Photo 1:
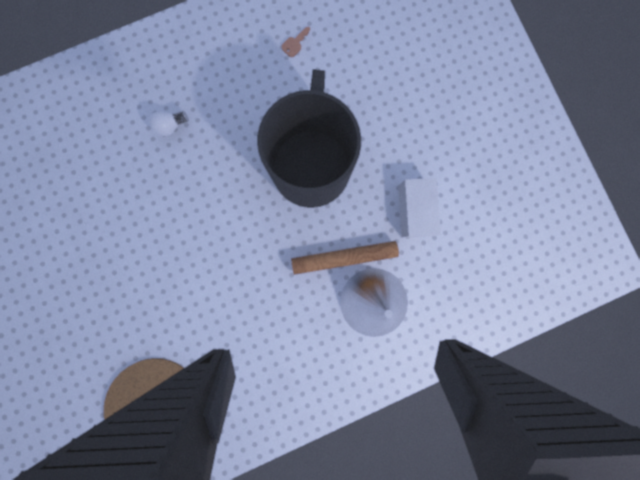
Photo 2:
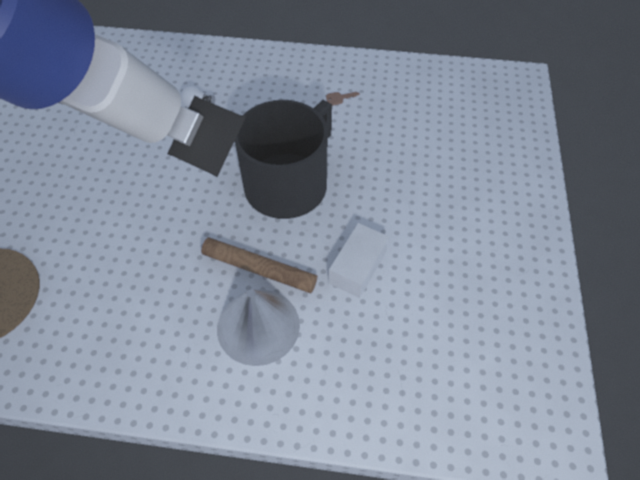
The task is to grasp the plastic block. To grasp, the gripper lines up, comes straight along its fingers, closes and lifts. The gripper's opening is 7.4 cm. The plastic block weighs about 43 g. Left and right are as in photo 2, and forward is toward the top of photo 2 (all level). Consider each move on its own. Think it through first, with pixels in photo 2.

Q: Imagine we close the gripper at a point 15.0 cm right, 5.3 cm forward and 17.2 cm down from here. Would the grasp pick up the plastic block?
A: Open fingertips: [343, 202] and [415, 233]
Their height above the table: 3.6 cm
Way in: clear.
Between the pads: nothing. They close 1.3 cm to the side of it.
Answer: No.

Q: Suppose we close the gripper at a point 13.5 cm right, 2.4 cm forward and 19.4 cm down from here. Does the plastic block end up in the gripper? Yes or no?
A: Open fingertips: [327, 240] and [398, 273]
Their height above the table: 1.4 cm
Way in: clear.
The fingers overlap it by 1.8 cm from their tips.
Width at the pads: 3.1 cm
Once gripped, the pads press on it head-on.
Weight: about 43 g
Center of mass: [359, 260]
The pads can hold that.
Answer: Yes

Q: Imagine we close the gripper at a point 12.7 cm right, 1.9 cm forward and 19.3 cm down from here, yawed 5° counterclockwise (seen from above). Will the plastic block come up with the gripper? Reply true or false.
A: Open fingertips: [317, 246] and [391, 274]
Their height above the table: 1.5 cm
Way in: clear.
The fingers overlap it by 1.6 cm from their tips.
Width at the pads: 3.3 cm
Once gripped, the pads press on it head-on.
Weight: about 43 g
Center of mass: [359, 260]
The pads can hold that.
Answer: true
